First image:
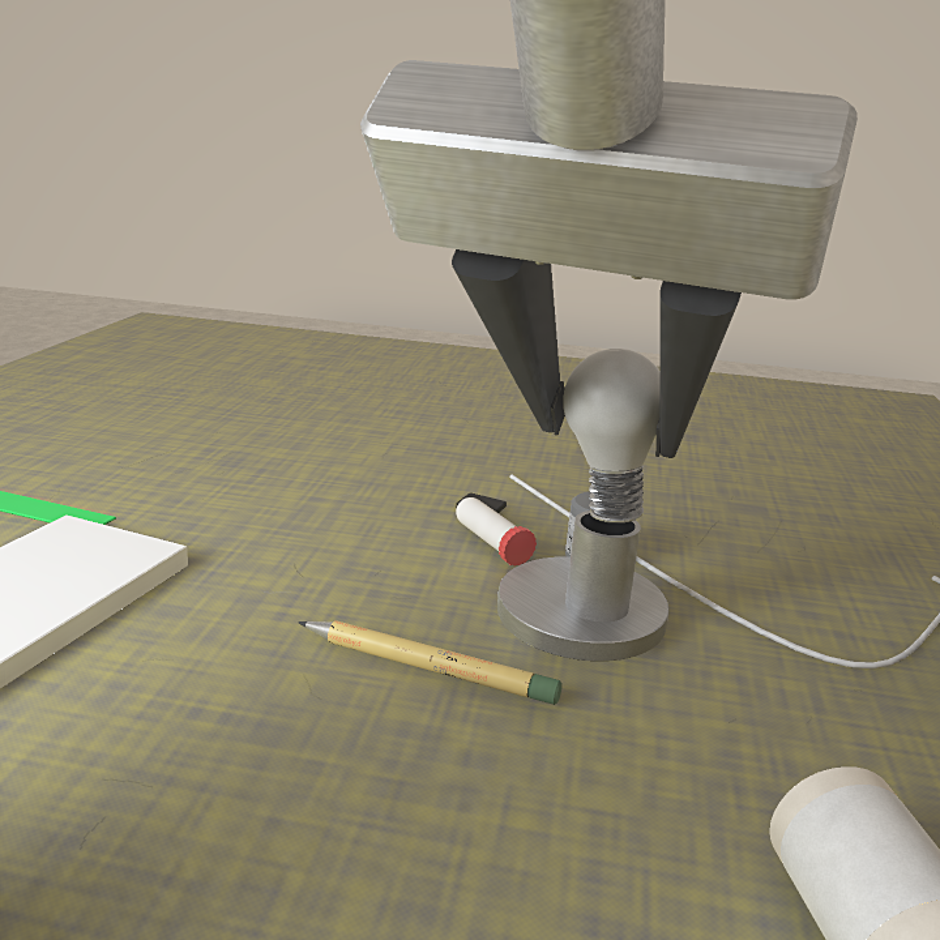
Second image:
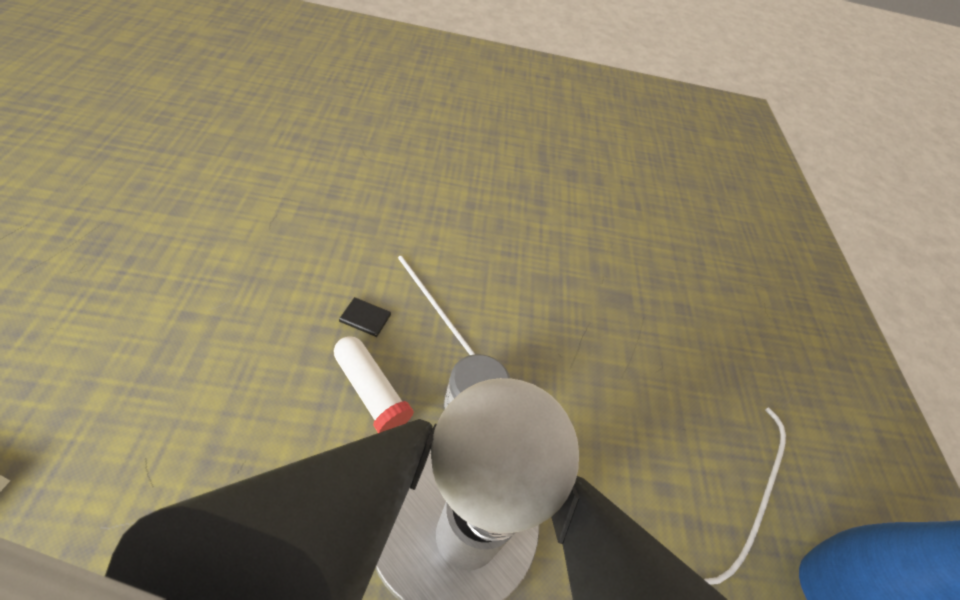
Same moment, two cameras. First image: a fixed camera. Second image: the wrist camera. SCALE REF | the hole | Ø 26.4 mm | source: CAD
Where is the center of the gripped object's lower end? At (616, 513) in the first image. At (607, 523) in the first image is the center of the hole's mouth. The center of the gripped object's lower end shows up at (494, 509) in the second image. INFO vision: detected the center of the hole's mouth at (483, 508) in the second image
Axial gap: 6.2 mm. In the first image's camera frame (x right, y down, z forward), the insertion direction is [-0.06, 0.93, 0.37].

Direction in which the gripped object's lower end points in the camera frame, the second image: [-0.04, 0.65, 0.76]
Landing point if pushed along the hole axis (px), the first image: (614, 525)
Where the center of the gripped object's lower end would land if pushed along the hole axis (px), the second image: (491, 513)
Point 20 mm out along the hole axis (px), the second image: (492, 494)
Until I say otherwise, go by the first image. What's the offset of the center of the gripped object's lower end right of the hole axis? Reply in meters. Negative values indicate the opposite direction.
0.0035
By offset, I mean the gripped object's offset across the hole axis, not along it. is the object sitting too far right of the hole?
yes
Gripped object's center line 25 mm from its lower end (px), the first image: (615, 464)
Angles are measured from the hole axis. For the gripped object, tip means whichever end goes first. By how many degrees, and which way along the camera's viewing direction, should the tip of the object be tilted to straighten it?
2° away from the camera
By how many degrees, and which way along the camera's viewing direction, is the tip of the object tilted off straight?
2° toward the camera
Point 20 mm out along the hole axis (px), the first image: (612, 485)
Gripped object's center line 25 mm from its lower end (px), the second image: (498, 486)
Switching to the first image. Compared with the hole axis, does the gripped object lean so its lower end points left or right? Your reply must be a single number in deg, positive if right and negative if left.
8
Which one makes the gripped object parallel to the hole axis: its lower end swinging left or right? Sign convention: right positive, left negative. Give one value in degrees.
-8
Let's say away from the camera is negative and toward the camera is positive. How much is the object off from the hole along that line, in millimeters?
+1.4 mm
